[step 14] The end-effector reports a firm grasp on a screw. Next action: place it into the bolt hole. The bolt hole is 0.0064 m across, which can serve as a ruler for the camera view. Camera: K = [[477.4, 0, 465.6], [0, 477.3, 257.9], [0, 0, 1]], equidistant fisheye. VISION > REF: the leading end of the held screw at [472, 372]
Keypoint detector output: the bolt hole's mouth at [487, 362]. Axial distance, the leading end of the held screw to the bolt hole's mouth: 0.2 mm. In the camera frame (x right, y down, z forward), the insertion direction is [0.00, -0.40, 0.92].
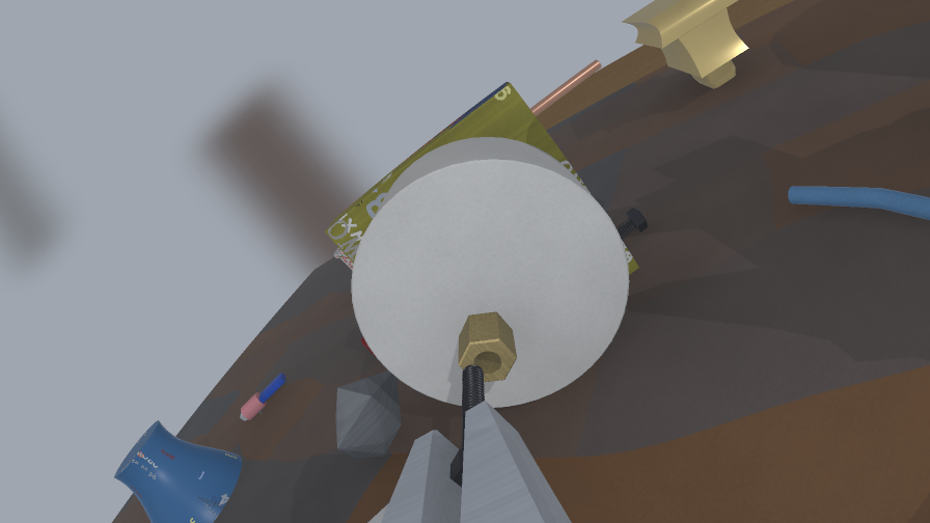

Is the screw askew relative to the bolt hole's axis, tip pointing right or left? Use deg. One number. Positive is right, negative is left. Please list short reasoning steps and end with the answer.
Tip at [472, 372]
10 mm back along its center line: [473, 400]
If it were straight, that would be at [473, 400]
The difference has a component of 0.0 px left
At about 4.68 px/mm, that's 0.0 / 4.68 = 0.0 mm
Its tail end leans asin(0.0 / 10) = 0° that way
Answer: 0
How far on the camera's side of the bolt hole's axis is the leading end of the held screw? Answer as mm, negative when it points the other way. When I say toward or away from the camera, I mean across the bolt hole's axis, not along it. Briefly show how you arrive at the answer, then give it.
Tip at [472, 372], bolt hole at [487, 362]
Gap along the axis ≈ 0.2 mm
Pushed straight in, it lands at [472, 372]
Its miss has a component of 8.7 px away from the camera
Scale that way ≈ 3.47 px/mm
Offset = 8.7 / 3.47 = 2.5 mm
Answer: -2.5
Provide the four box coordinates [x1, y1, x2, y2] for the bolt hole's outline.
[473, 351, 501, 373]
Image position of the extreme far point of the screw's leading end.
[473, 380]
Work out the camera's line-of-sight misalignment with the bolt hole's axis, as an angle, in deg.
36
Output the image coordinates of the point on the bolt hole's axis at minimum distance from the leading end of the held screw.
[487, 363]
